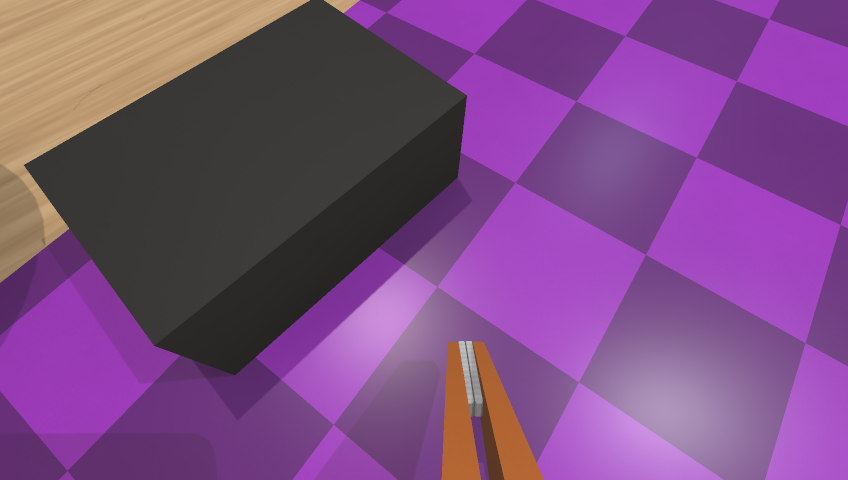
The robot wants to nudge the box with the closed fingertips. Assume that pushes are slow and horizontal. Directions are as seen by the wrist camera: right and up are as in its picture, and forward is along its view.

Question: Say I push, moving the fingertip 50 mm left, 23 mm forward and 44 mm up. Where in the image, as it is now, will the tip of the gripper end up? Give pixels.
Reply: [300, 188]

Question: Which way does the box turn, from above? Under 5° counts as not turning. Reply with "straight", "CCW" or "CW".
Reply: straight
